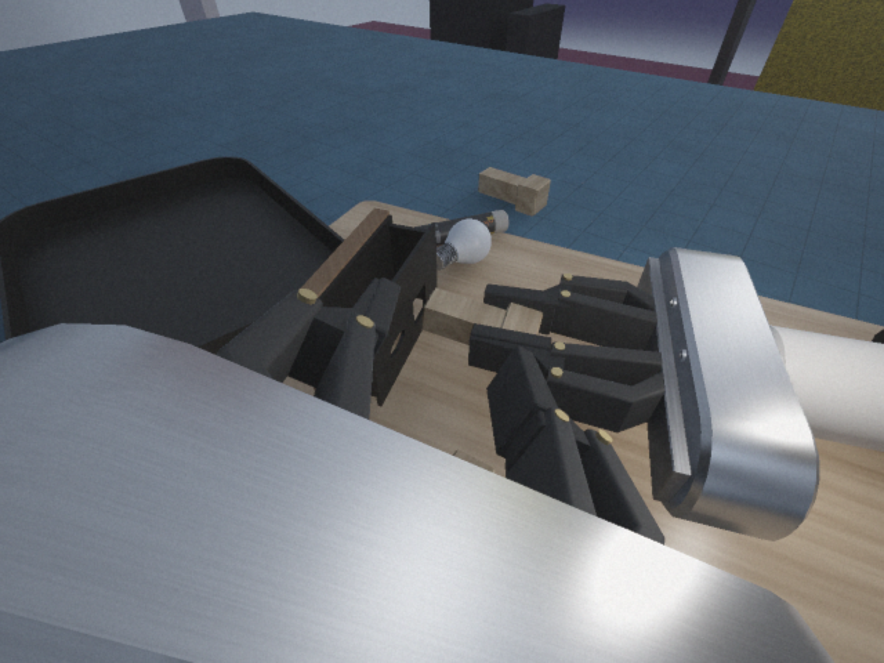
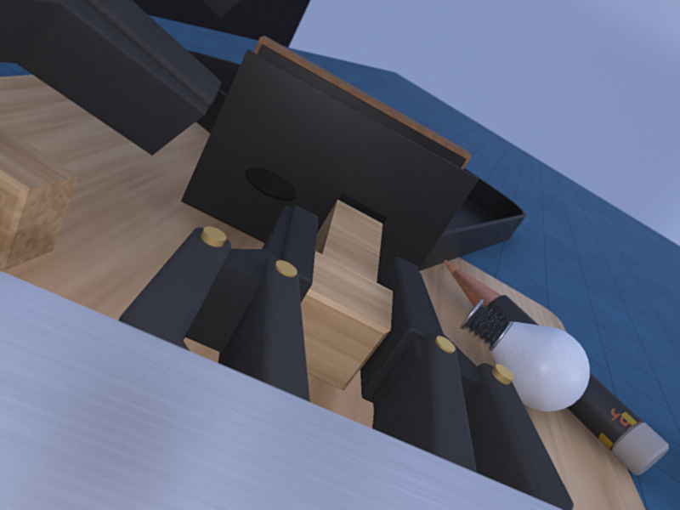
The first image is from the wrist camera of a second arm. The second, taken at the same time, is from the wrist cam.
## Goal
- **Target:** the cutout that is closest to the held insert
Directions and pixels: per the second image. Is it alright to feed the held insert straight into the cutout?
No. Tilt the held insert's tail end 3 degrees right and 7 degrees to the near side, pivoting on its tip. Shift the held insert 1.1 mm right and 0.5 mm to the far side. Then slide it straight in.
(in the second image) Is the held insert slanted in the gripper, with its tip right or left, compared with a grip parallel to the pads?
Right
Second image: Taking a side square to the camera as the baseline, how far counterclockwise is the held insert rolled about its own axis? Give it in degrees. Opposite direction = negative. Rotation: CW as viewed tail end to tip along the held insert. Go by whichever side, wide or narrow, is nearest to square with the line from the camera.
-18
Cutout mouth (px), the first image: (419, 304)
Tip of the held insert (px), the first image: (427, 308)
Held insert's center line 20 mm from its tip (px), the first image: (463, 320)
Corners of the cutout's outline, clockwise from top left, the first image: (424, 282), (426, 307), (415, 327), (413, 302)
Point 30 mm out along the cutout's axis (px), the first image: (475, 317)
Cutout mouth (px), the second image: (352, 226)
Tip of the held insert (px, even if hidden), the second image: (348, 229)
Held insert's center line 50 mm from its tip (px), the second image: (327, 326)
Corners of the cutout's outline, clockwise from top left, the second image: (341, 193), (387, 217), (361, 258), (317, 235)
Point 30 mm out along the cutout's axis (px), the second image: (349, 265)
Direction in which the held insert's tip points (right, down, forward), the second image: [0.11, -0.51, 0.86]
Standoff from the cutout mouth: 4.4 mm
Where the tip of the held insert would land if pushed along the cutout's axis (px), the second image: (348, 224)
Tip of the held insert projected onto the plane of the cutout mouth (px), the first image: (419, 306)
